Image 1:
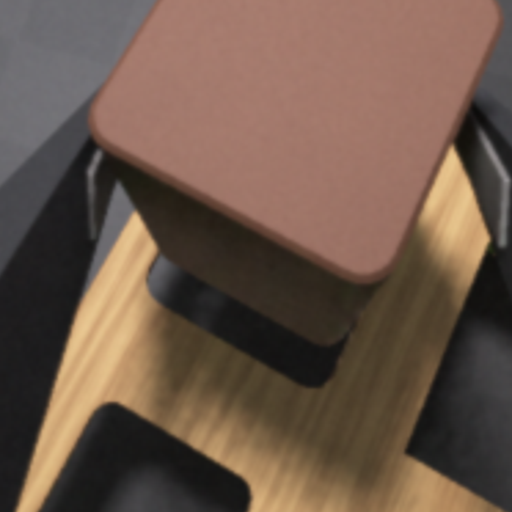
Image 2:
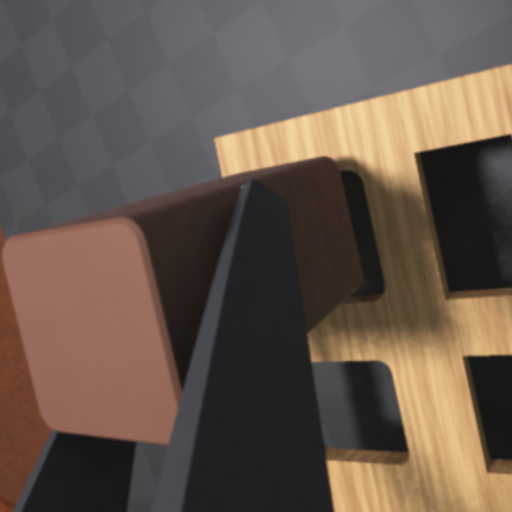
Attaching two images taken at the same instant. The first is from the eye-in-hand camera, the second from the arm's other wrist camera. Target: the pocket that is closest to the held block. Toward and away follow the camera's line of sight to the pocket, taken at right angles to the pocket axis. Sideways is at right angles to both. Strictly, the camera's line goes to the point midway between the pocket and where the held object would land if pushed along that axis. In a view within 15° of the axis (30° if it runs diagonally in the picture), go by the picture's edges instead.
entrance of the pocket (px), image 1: [277, 247]
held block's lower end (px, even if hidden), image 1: [287, 206]
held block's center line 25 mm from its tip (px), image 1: [290, 176]
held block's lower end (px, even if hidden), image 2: [293, 228]
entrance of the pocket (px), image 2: [313, 242]
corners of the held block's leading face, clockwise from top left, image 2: [230, 177], [335, 156], [364, 285], [256, 292]
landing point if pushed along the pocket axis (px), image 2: [304, 223]
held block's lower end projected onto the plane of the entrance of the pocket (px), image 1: [284, 214]
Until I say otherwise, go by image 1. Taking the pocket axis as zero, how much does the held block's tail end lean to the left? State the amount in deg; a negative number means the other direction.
4
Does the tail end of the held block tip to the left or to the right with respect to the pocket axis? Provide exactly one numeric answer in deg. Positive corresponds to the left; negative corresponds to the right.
4
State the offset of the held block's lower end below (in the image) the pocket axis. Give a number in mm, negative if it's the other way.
-6.9
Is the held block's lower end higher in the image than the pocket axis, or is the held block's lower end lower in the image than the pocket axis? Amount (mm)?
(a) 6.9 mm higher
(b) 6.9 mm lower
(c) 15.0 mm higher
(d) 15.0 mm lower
a
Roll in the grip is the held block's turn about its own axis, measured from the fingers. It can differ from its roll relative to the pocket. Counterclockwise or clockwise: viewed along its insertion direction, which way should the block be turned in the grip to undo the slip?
It should be turned counterclockwise in the grip.
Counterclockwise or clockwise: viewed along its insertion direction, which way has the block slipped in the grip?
It has slipped clockwise in the grip.
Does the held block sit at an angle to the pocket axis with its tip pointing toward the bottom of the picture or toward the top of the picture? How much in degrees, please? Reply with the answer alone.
1° down
